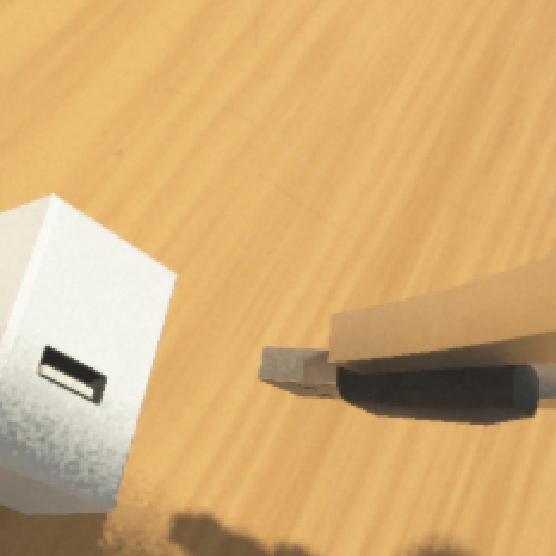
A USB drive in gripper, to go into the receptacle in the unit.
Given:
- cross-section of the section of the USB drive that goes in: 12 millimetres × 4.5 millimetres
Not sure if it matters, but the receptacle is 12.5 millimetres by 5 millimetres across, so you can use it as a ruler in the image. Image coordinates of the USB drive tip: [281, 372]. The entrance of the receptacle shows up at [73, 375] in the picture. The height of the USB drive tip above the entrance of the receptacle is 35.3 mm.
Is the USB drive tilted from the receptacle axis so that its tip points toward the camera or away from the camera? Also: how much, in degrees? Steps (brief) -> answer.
If it were straight, the USB drive would be seen about 49° from end-on
It's seen about 61° from end-on
Its tail end leans 61 - 49 = 12° away from the camera, so its tip points toward the camera
So: toward, 12°

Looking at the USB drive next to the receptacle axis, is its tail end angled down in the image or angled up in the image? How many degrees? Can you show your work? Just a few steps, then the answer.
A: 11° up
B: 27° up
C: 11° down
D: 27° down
Tip at [281, 372]
30 mm back along its center line: [500, 386]
If it were straight, that would be at [476, 343]
The difference has a component of 48.6 px down in the image
At about 8.59 px/mm, that's 48.6 / 8.59 = 5.7 mm
Its tail end leans asin(5.7 / 30) = 11° that way, so its tip points up in the image
So: C

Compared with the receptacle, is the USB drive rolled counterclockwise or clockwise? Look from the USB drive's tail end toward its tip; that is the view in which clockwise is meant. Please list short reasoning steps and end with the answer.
Across its tip, its midline runs from [278, 388] to [283, 355]
Matched to the receptacle, that would run from [276, 387] to [285, 356]
So it's rolled about 12° counterclockwise
So: counterclockwise

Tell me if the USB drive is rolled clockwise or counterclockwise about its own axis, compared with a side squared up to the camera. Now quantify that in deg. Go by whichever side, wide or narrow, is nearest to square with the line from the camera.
clockwise, 10°

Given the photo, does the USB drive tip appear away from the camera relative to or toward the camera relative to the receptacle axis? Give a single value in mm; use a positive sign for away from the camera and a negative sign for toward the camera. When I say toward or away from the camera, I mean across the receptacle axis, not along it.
6.8

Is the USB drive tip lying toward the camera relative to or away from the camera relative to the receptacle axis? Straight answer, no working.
away

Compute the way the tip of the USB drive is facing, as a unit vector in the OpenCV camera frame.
[-0.88, -0.02, 0.47]

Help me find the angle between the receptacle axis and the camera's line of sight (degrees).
37°

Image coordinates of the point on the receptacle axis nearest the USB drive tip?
[241, 346]

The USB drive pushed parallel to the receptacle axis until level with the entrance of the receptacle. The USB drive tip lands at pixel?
[112, 396]

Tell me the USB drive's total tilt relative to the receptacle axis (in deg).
16°

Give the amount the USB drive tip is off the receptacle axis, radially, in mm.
8.0 mm
